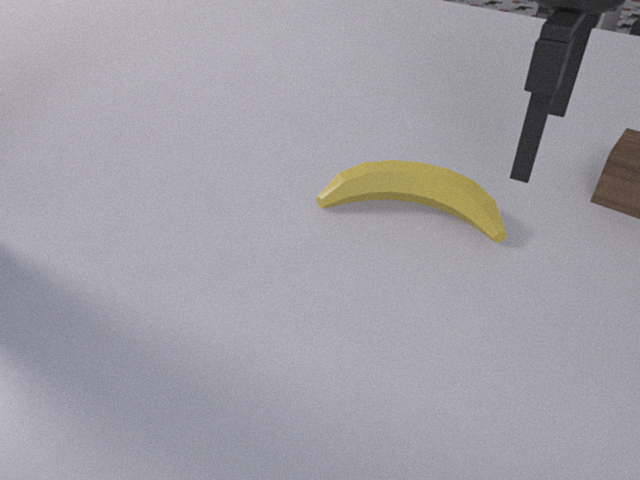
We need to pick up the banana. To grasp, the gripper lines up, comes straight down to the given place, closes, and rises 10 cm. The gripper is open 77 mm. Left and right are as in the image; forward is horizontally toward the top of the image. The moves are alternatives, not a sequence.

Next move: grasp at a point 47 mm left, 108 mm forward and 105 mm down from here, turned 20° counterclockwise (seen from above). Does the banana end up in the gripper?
Yes

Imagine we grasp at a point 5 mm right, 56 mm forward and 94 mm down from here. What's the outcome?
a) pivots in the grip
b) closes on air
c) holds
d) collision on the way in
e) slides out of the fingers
e

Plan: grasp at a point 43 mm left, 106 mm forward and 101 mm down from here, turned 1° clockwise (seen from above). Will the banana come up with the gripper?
Yes

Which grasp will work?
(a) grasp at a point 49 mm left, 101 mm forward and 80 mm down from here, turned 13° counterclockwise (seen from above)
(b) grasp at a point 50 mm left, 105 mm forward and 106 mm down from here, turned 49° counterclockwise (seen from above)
(b)

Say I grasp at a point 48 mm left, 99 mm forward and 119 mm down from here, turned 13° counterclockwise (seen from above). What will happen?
A finger hits the table on the way in.
